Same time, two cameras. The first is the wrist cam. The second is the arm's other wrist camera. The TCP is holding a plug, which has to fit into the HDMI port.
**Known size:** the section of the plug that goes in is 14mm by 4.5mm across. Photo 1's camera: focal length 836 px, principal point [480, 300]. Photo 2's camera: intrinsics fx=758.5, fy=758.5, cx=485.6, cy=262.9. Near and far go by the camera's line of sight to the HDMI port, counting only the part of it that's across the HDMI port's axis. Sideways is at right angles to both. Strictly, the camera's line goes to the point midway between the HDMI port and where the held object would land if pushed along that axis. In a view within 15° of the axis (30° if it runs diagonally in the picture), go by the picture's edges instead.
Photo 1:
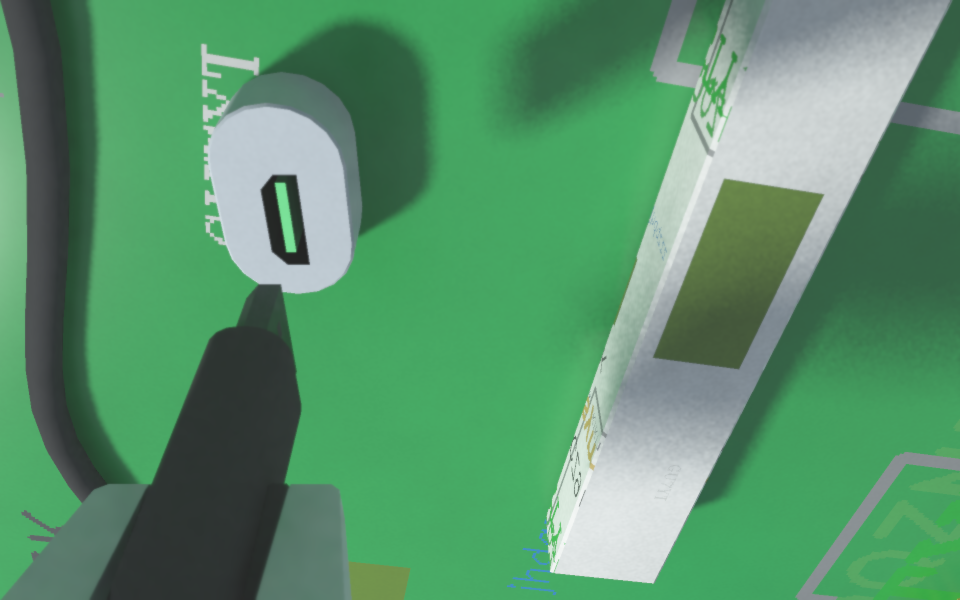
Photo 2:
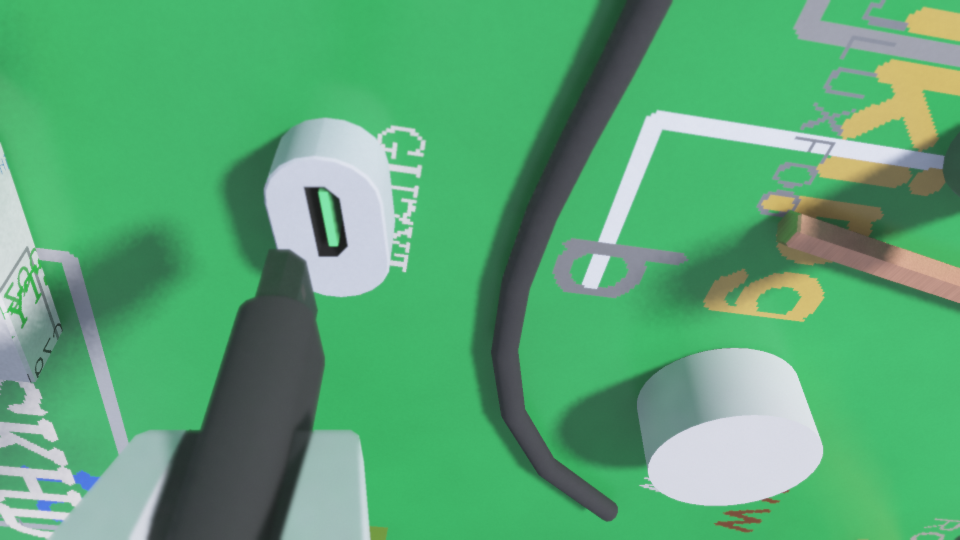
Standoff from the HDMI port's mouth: 17.8 mm
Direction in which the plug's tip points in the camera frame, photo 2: [0.00, -0.70, 0.71]
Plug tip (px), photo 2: [296, 285]
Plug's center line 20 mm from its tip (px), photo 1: [234, 448]
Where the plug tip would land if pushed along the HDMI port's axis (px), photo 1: [296, 248]
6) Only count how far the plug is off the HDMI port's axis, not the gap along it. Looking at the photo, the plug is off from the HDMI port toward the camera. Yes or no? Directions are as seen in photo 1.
No
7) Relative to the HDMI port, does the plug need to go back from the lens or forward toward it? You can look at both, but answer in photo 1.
Forward toward the lens, 3.7 mm.
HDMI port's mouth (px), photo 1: [284, 221]
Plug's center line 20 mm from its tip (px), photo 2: [265, 407]
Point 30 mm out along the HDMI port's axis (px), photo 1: [234, 368]
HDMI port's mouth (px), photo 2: [327, 223]
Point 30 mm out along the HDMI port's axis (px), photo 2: [293, 377]
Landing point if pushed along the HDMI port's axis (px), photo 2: [316, 201]
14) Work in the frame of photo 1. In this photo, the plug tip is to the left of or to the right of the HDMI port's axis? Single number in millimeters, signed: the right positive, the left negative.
2.6
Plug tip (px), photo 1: [271, 328]
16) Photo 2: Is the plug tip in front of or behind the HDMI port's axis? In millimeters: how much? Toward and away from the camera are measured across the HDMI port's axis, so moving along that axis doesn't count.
In front, 3.9 mm
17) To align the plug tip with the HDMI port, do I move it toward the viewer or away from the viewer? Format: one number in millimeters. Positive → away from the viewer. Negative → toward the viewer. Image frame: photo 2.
3.9
